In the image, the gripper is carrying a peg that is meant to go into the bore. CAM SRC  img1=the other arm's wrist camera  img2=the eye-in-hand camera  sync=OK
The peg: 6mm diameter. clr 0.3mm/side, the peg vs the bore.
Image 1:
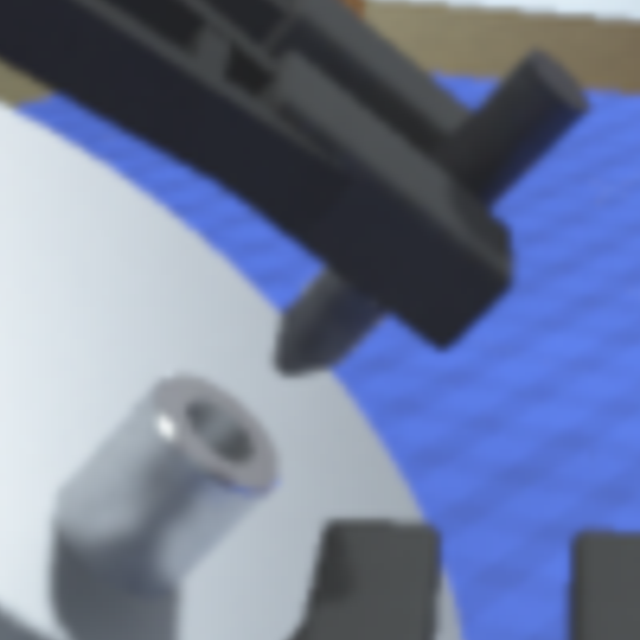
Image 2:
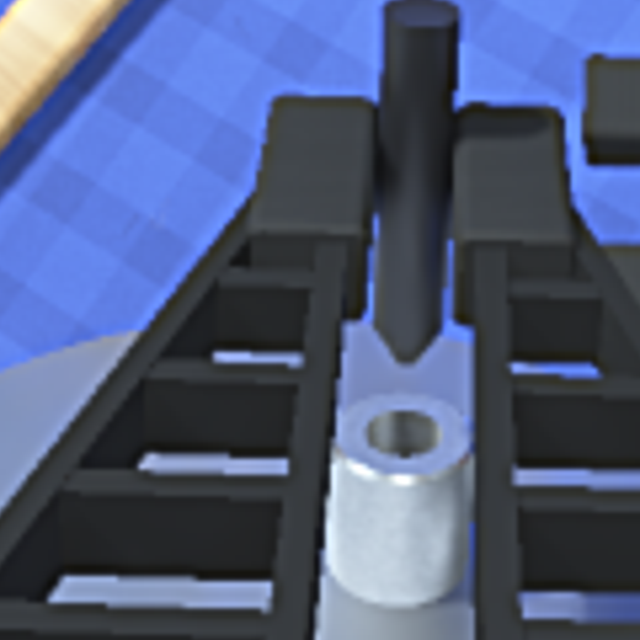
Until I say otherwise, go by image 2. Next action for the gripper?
It's lined up and straight, so guide it straight in.
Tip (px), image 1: (281, 368)
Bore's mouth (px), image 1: (220, 431)
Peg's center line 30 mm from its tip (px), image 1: (542, 98)
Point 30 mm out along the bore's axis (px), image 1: (471, 172)
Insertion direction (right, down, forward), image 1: [-0.68, 0.60, 0.42]
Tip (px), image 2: (406, 358)
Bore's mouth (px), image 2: (403, 433)
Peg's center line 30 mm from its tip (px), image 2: (420, 33)
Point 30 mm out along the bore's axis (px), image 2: (417, 123)
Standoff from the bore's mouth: 8 mm
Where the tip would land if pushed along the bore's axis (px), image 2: (403, 433)
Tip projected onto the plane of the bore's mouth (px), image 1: (220, 431)
